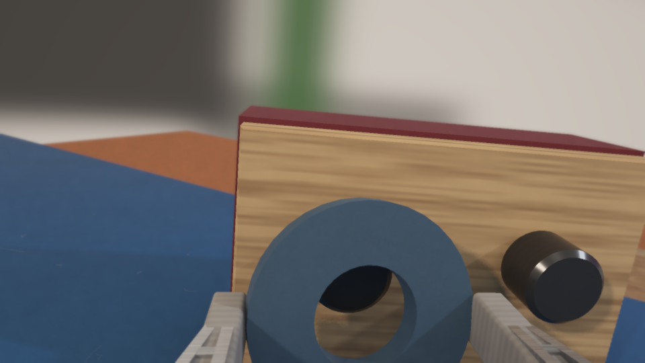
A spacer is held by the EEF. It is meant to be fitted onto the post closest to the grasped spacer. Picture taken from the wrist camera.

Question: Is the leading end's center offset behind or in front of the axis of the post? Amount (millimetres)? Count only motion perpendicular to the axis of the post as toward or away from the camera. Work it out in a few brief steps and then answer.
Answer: Leading end at (357, 308), post at (351, 277)
Gap along the axis ≈ 8.5 mm
Pushed straight on, it lands at (352, 292)
Its miss has a component of 14.5 px away from the viewer
Scale that way ≈ 3.3 px/mm
Offset = 14.5 / 3.3 = 4.4 mm
=> 4.4 mm behind
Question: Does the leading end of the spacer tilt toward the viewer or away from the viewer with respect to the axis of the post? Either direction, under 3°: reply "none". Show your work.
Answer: Leading end at (357, 308)
10 mm back along its center line: (370, 322)
If it were straight, that would be at (363, 330)
The difference has a component of 5.0 px toward the viewer
At about 3.74 px/mm, that's 5.0 / 3.74 = 1.3 mm
Its rear end leans asin(1.3 / 10) = 7° that way, so its leading end points away from the viewer
=> Away
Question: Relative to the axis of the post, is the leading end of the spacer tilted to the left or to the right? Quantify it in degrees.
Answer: 13° left
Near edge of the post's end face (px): (342, 244)
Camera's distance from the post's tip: 12.3 cm
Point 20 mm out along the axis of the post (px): (362, 317)
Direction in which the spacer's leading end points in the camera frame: [-0.24, -0.05, 0.97]
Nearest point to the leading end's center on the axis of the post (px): (355, 293)
